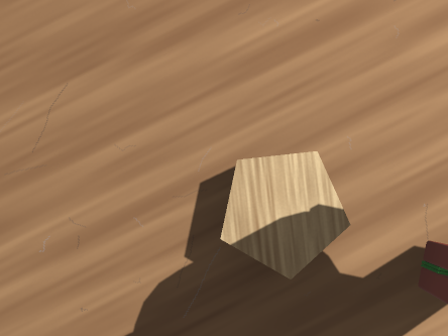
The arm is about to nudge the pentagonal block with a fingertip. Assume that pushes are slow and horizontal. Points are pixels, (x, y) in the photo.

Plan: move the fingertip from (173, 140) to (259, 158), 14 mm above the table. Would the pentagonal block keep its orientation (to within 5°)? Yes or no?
No
